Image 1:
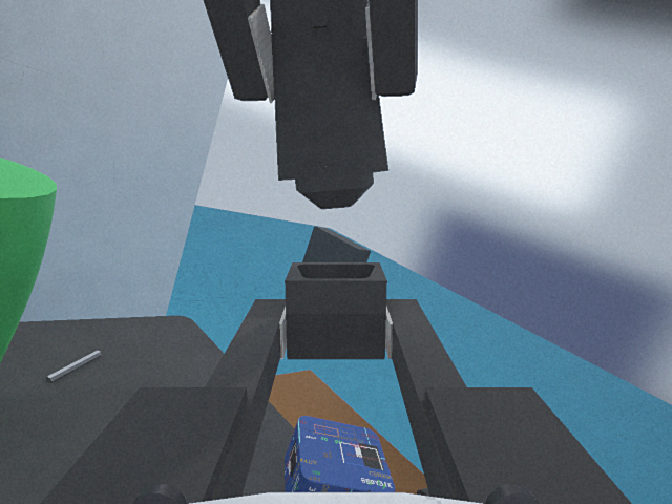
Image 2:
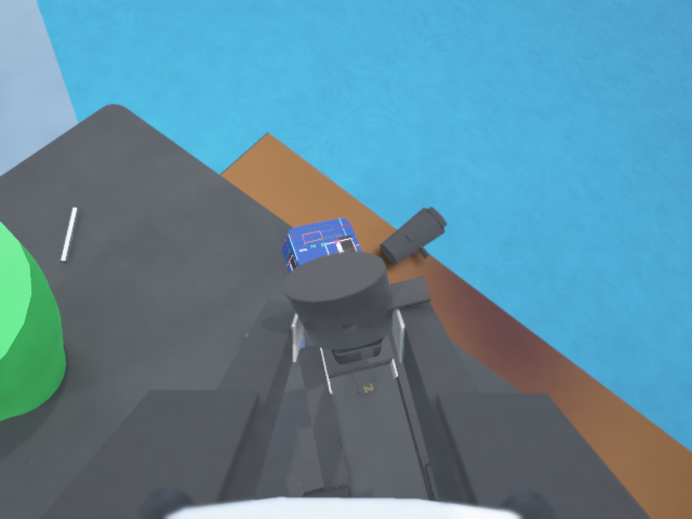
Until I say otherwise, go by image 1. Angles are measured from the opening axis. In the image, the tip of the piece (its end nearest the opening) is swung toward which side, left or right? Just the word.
right
